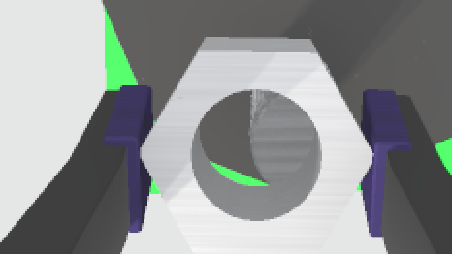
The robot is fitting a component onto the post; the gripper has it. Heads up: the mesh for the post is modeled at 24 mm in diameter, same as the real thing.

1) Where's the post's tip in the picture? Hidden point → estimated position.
(304, 144)

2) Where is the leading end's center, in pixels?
(256, 128)

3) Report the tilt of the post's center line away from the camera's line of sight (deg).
15

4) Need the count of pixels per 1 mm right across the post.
4.7

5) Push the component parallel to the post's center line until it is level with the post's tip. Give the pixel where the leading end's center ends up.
(256, 126)

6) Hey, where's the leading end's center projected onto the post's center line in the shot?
(305, 146)

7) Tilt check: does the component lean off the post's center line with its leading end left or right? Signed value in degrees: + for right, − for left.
0

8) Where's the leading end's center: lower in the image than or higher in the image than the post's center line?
higher

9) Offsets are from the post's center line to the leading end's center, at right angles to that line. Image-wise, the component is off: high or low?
High
